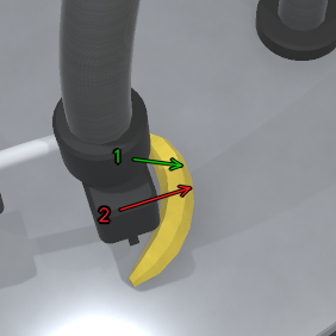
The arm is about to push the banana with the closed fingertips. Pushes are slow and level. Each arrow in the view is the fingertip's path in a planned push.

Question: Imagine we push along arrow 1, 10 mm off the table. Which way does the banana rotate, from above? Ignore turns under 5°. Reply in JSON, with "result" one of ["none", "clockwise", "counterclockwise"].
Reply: {"result": "clockwise"}
